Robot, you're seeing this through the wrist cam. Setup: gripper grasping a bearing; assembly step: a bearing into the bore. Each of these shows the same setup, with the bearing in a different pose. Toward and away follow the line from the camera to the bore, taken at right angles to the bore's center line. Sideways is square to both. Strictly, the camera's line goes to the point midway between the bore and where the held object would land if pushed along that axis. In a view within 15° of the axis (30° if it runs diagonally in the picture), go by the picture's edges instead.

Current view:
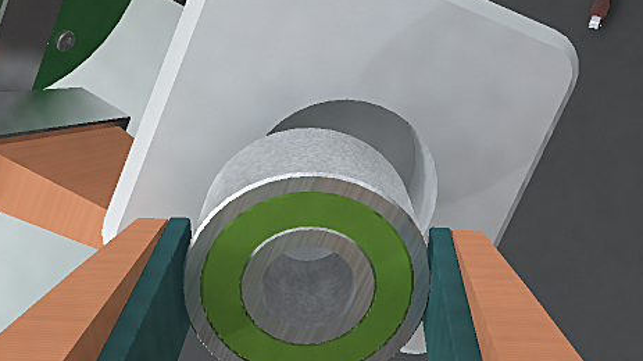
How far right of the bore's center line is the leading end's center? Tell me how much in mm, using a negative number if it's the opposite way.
-5.0
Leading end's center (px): [308, 225]
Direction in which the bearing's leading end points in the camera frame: [-0.06, -0.24, 0.97]
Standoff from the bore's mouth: 6.3 mm

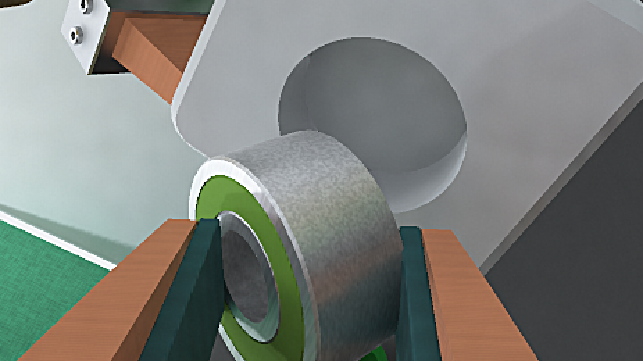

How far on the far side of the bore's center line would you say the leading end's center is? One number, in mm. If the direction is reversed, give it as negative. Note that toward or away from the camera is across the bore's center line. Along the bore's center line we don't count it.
+7.3
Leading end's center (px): [327, 235]
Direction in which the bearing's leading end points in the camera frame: [0.76, -0.15, 0.63]
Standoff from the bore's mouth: 13.8 mm

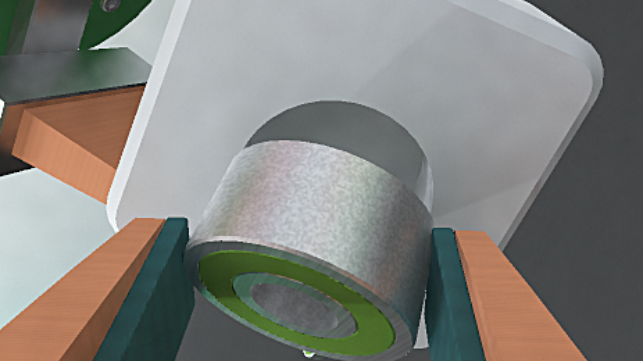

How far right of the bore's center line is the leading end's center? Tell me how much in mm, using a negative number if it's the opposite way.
-0.4

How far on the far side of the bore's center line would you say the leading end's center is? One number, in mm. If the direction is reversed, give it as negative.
-2.0
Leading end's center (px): [327, 211]
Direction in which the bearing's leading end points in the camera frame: [0.29, -0.66, 0.69]
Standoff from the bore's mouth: 7.2 mm

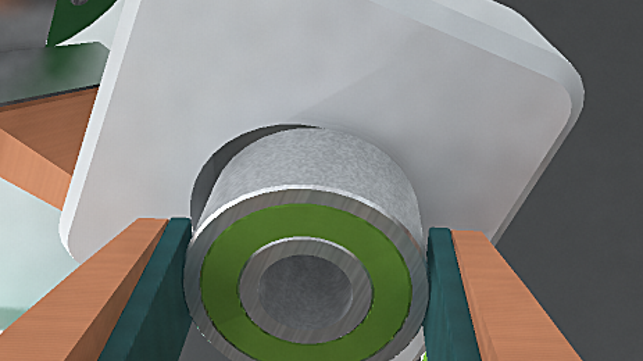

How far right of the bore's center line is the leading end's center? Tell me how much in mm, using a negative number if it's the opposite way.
+2.3

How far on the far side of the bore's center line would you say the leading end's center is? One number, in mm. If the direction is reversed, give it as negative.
-1.0
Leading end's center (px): [314, 221]
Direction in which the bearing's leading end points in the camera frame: [0.03, -0.34, 0.94]
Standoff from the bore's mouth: 1.2 mm

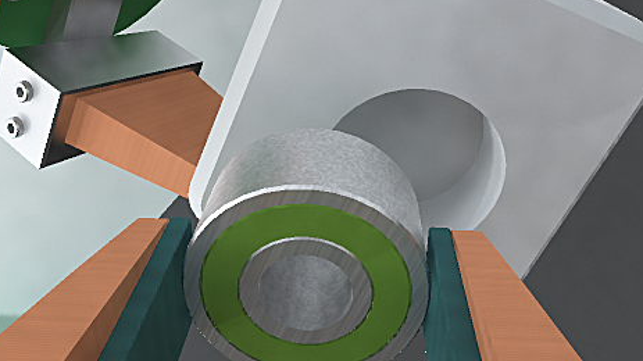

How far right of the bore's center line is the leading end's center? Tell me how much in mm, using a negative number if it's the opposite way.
-13.1

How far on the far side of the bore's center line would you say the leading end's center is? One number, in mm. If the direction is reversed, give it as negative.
-1.5
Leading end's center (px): [314, 221]
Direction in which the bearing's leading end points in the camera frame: [0.03, -0.34, 0.94]
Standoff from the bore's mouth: 10.0 mm

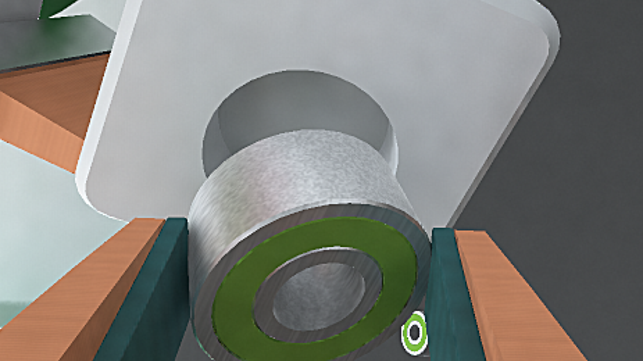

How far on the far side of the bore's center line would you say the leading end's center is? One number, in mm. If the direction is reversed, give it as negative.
+2.1
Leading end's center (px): [296, 218]
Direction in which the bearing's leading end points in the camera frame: [-0.27, -0.45, 0.85]
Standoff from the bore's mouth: 9.4 mm

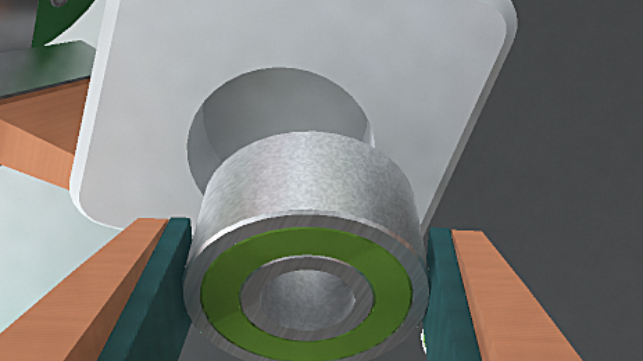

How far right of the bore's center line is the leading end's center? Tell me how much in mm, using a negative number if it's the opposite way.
+4.1

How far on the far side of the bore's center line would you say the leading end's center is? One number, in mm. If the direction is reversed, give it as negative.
+0.8
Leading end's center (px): [310, 215]
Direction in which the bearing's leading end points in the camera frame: [-0.02, -0.50, 0.86]
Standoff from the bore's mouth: 12.5 mm

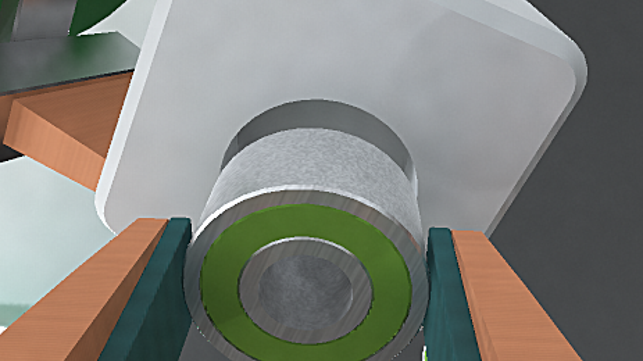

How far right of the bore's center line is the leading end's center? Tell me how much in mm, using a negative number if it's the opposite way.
0.0

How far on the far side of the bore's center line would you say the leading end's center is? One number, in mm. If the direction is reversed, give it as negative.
0.0
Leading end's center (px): [314, 221]
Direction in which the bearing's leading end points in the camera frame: [0.03, -0.34, 0.94]
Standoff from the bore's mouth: 6.7 mm
